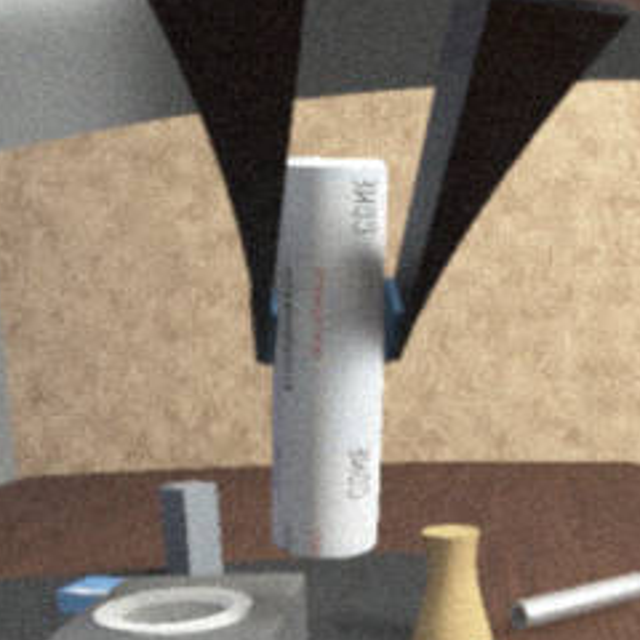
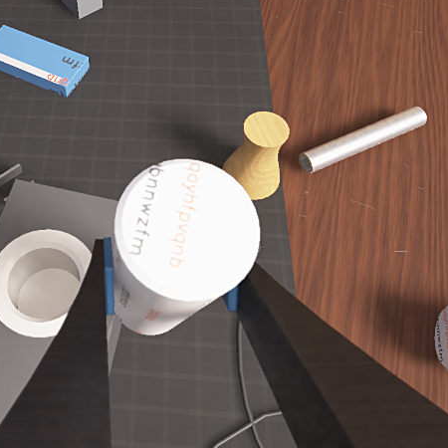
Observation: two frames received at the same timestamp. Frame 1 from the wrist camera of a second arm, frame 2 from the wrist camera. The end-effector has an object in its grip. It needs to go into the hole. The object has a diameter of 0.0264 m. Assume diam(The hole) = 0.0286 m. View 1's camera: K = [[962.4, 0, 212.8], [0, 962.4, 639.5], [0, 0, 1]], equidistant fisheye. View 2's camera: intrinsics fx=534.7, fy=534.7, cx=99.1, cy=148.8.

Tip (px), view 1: [323, 542]
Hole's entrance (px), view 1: [172, 607]
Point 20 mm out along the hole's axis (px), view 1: [166, 534]
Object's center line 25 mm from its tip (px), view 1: [325, 447]
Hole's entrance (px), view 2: [42, 279]
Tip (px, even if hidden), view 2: [148, 294]
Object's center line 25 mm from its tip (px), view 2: [155, 283]
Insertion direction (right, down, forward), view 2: [0.05, 0.56, 0.83]
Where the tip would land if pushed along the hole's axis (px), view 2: [147, 310]
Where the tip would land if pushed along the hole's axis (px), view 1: [326, 606]

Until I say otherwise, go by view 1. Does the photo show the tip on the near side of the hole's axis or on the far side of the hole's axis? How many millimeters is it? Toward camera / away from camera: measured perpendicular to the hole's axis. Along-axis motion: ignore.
10 mm to the near side

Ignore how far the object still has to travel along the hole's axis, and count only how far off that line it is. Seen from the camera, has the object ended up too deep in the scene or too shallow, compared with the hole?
Too shallow

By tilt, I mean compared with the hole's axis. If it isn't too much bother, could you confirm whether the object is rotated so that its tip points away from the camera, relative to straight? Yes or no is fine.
Yes

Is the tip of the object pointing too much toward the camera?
No

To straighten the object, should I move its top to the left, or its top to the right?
Top to the left

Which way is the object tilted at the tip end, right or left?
Left
